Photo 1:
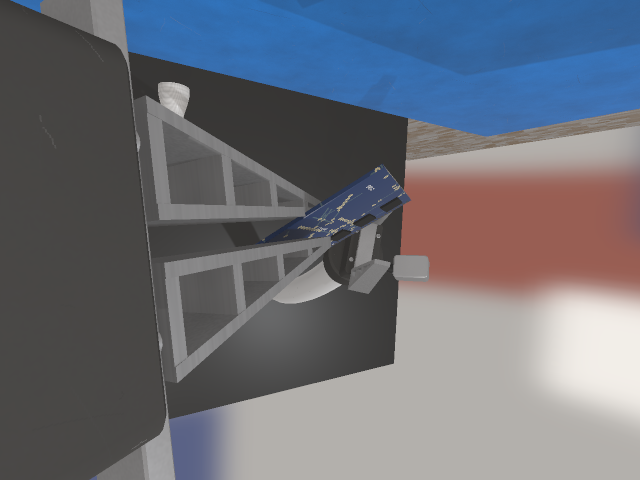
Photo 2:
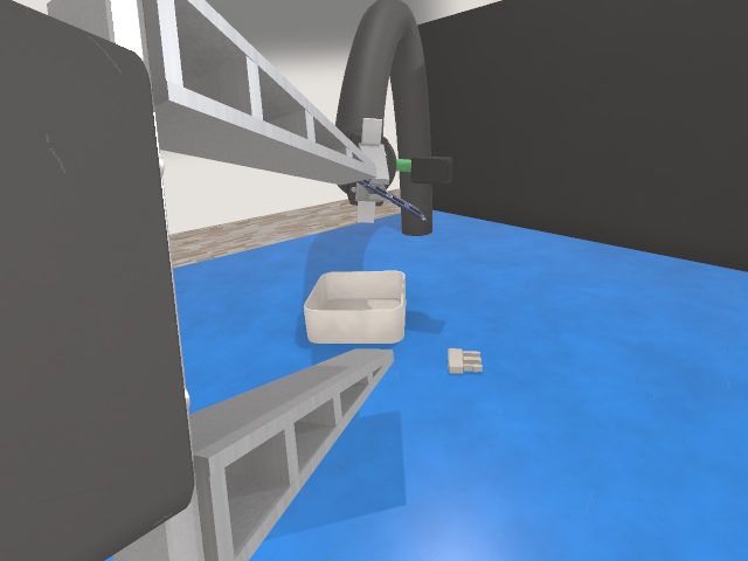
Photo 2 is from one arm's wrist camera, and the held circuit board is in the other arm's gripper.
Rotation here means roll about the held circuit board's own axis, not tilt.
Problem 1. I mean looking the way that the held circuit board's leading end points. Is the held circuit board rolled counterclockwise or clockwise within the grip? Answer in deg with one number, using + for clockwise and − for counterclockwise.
-25

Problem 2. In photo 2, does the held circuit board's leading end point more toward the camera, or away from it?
toward

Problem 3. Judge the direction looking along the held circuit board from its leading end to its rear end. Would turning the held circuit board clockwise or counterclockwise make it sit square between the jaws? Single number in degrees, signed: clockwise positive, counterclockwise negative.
-25

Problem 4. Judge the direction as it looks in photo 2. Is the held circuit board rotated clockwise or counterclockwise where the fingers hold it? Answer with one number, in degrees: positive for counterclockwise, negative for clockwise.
-25
